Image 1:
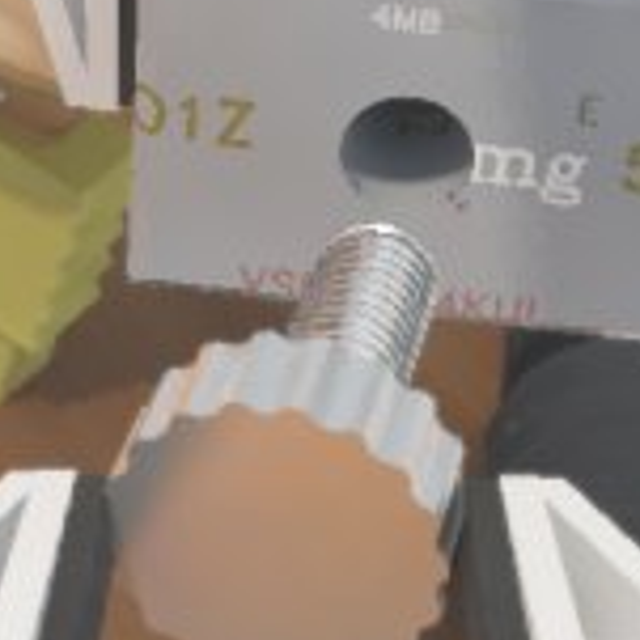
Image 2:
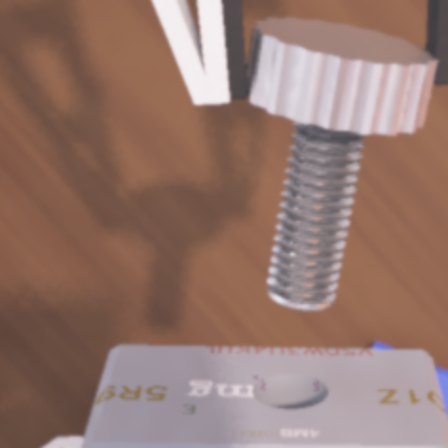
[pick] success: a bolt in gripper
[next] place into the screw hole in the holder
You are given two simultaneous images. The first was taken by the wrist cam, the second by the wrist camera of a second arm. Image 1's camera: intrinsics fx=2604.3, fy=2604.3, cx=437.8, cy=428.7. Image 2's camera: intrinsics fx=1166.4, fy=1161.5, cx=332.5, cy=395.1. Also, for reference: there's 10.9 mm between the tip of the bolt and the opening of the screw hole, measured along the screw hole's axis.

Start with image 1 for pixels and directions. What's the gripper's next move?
Tilt the bolt's tail end 8° right, pivoting on its leading end. Move the bolt 1 mm right and 2 mm toward the camera. Then guide it straight in.
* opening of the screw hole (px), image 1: (407, 156)
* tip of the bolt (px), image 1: (379, 274)
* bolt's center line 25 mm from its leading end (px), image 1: (288, 510)
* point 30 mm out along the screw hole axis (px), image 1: (378, 424)
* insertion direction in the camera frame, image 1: [0.04, -0.58, 0.81]
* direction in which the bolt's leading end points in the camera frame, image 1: [0.18, -0.56, 0.81]
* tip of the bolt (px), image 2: (299, 296)
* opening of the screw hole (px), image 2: (290, 390)
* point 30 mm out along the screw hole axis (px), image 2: (296, 135)
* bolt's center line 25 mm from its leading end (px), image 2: (339, 77)
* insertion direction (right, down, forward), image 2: [-0.04, 0.89, 0.46]
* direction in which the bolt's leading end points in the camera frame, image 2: [-0.18, 0.87, 0.45]
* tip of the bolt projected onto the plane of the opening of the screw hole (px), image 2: (297, 381)
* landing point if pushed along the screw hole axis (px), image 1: (389, 186)
